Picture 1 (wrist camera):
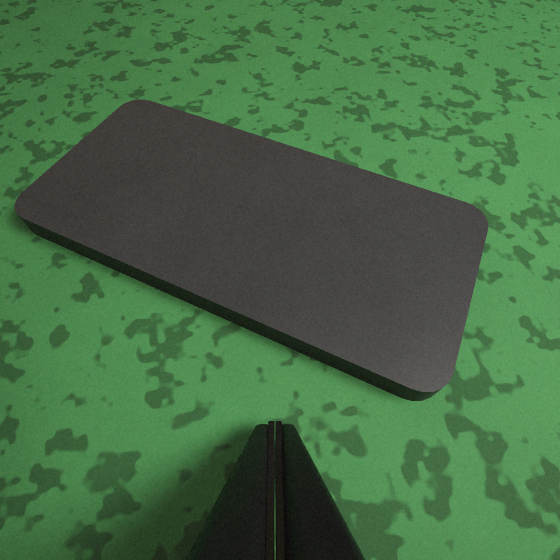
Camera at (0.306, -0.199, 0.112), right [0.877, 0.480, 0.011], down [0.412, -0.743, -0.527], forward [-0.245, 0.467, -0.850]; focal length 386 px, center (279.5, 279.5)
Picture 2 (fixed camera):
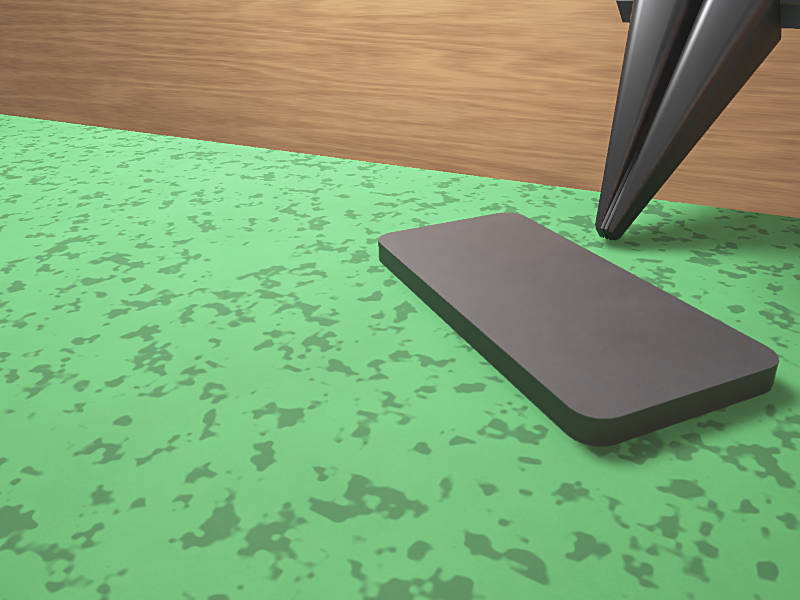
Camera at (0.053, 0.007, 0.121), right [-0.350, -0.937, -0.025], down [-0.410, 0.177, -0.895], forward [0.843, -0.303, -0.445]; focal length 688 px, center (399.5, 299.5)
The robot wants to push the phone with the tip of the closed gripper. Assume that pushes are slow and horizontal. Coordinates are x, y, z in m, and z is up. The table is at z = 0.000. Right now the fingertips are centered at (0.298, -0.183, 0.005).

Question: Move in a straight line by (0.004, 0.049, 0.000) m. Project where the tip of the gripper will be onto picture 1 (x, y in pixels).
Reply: (360, 301)

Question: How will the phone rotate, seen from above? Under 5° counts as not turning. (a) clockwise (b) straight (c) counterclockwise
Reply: c
